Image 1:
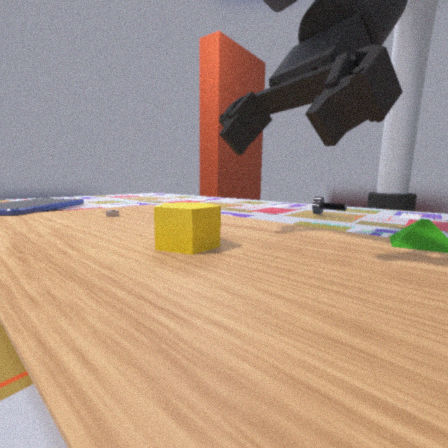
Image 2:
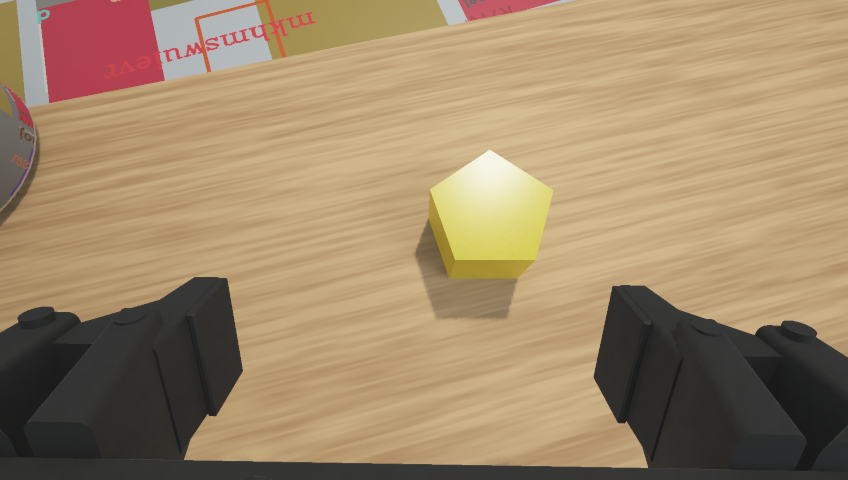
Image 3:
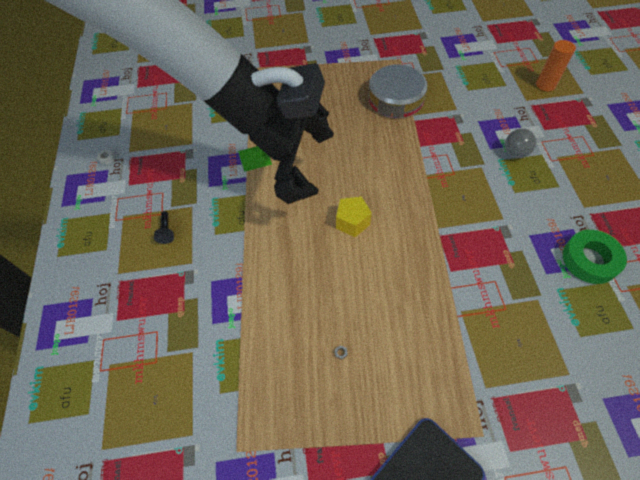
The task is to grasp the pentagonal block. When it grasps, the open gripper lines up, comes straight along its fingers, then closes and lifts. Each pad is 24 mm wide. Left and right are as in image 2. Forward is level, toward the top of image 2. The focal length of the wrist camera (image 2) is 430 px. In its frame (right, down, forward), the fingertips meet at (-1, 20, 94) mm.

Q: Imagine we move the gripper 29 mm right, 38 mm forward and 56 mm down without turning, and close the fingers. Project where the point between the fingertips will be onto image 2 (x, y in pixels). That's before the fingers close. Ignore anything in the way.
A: (496, 242)

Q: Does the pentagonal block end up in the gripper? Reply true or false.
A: true

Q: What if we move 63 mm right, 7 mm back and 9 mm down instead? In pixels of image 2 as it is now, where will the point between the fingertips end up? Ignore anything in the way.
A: (688, 365)

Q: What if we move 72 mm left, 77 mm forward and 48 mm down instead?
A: (229, 135)

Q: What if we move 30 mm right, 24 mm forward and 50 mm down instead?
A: (505, 274)

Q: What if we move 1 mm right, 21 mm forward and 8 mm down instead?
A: (422, 250)
